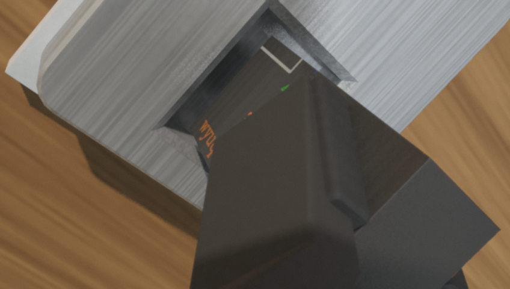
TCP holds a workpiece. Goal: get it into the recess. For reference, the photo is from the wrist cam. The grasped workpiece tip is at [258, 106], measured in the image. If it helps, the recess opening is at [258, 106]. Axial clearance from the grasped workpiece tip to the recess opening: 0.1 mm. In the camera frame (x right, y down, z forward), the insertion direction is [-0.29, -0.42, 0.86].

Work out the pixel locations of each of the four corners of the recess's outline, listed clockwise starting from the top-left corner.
[271, 9], [345, 83], [247, 189], [165, 129]

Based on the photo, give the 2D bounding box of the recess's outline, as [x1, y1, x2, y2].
[165, 9, 345, 189]

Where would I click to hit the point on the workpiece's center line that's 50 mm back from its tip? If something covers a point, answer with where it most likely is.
[387, 262]

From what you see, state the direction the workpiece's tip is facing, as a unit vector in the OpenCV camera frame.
[-0.29, -0.42, 0.86]

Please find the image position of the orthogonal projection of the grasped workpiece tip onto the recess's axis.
[258, 106]

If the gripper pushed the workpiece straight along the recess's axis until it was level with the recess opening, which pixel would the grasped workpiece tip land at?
[258, 106]

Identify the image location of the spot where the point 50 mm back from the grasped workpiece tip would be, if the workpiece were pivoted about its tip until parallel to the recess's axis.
[387, 262]

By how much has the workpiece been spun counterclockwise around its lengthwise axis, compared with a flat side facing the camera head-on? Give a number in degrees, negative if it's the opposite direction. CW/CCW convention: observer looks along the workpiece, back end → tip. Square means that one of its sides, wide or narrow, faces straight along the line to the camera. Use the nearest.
+9

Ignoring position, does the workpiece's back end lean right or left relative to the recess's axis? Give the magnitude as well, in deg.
0°

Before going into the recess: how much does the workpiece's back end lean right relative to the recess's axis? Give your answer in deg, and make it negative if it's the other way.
0

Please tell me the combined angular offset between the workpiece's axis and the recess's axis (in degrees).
0°
